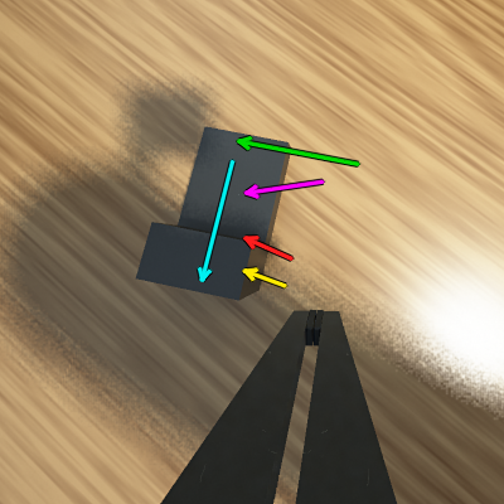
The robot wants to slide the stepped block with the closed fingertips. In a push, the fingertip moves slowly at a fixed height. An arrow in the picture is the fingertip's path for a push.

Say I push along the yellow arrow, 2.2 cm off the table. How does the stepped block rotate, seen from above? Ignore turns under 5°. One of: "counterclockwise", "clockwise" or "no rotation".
clockwise
